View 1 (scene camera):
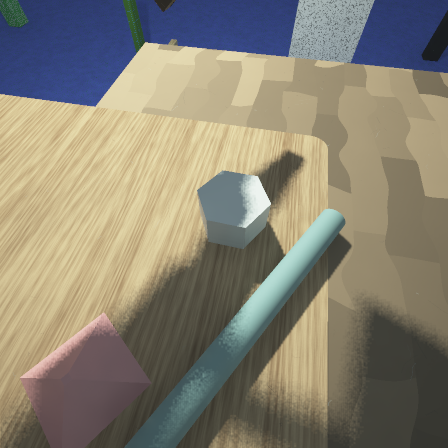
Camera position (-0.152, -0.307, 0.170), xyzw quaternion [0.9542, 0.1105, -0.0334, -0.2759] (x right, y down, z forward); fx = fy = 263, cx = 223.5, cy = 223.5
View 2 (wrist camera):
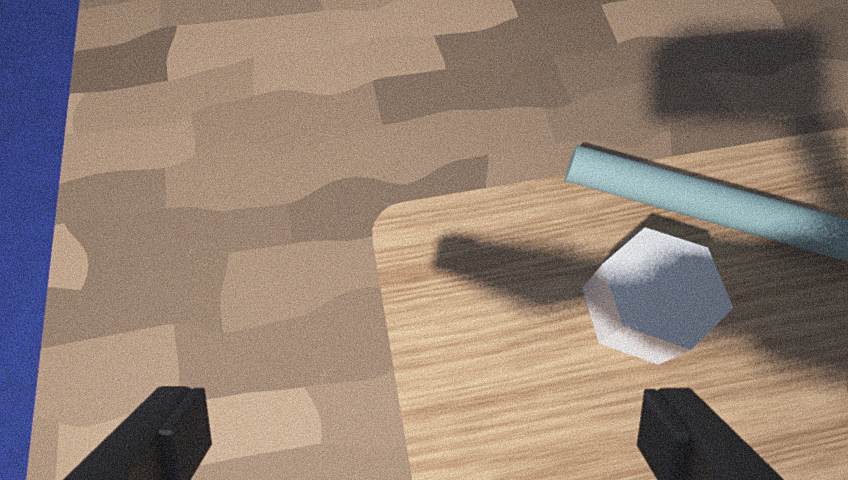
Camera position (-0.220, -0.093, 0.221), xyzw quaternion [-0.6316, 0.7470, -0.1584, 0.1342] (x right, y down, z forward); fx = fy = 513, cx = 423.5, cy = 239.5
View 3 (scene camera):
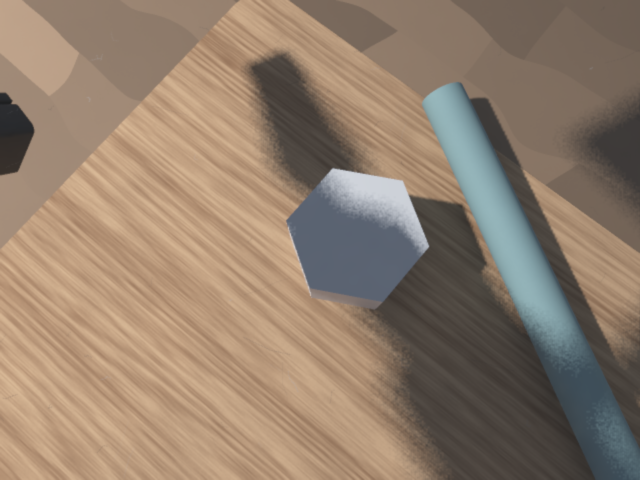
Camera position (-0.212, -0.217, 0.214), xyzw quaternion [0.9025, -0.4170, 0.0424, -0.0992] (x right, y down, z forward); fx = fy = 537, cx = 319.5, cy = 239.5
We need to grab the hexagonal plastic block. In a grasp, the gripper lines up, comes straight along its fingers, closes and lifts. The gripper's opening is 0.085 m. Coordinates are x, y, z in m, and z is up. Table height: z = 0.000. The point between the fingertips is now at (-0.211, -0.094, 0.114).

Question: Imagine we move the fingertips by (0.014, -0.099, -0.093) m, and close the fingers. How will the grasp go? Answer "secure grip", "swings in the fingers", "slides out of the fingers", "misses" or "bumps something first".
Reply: slides out of the fingers

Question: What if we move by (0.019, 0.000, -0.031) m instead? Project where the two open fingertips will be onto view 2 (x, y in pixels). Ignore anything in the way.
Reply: (254, 353) and (570, 353)

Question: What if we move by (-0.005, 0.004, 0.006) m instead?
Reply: (175, 445) and (639, 446)

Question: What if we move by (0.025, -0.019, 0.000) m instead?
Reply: (295, 282) and (682, 283)

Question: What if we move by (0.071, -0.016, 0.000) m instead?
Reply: (271, 115) and (604, 116)

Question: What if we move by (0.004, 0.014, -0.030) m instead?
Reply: (198, 419) and (535, 420)

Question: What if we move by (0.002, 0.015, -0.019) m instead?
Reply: (175, 425) and (542, 426)
